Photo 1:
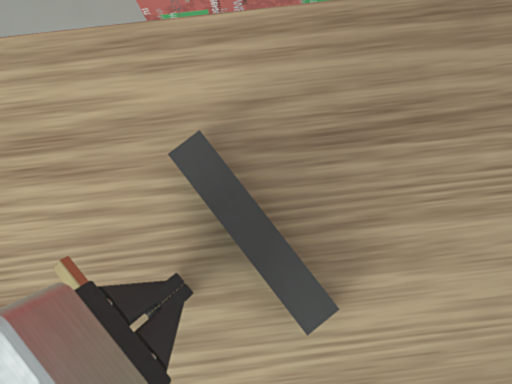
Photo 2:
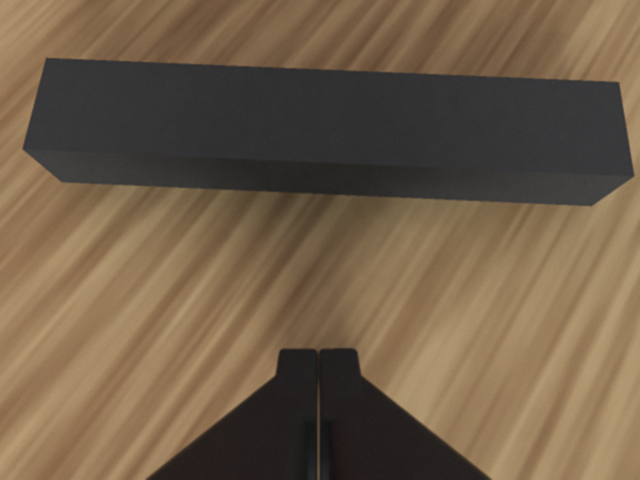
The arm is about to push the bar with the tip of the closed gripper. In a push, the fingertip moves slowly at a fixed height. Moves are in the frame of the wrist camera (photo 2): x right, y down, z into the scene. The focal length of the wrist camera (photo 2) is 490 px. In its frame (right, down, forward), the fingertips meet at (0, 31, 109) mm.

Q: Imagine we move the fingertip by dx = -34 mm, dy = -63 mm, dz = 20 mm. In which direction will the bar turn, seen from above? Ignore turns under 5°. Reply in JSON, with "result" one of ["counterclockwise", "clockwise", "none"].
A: {"result": "clockwise"}
